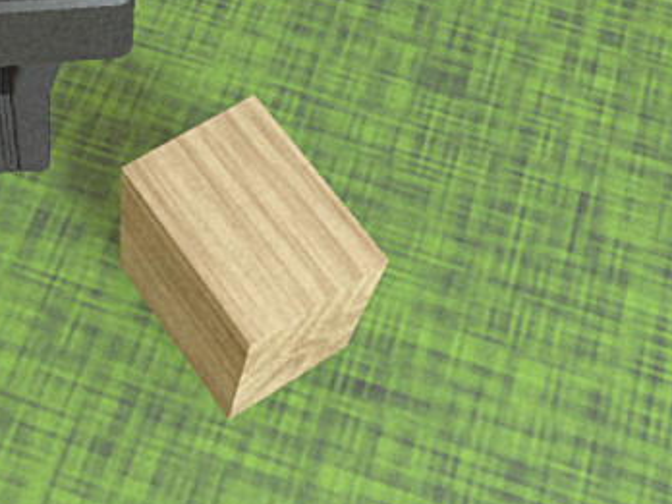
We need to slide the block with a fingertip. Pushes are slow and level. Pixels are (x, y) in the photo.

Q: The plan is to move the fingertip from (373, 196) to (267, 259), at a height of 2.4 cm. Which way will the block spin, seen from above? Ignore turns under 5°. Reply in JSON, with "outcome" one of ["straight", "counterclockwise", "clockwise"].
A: {"outcome": "straight"}
